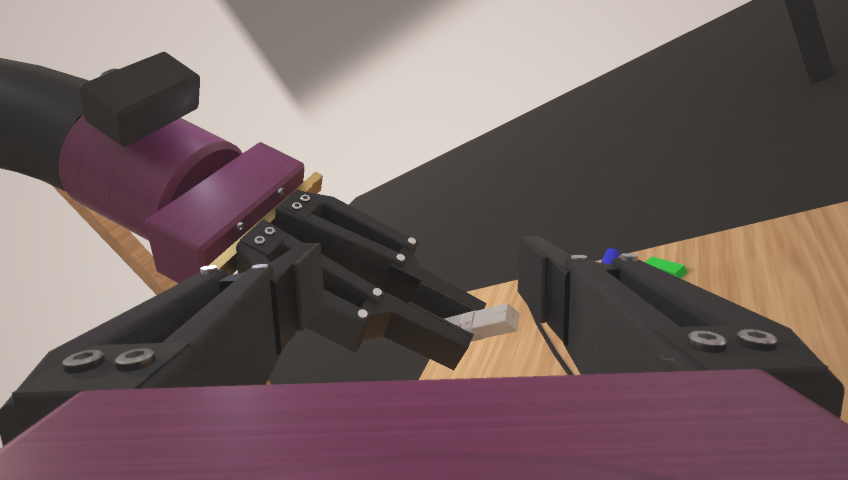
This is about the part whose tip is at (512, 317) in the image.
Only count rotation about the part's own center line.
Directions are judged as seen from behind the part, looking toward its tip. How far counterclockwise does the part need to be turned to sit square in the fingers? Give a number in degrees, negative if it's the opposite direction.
+14
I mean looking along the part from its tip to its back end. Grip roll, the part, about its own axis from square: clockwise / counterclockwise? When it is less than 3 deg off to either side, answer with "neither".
Counterclockwise
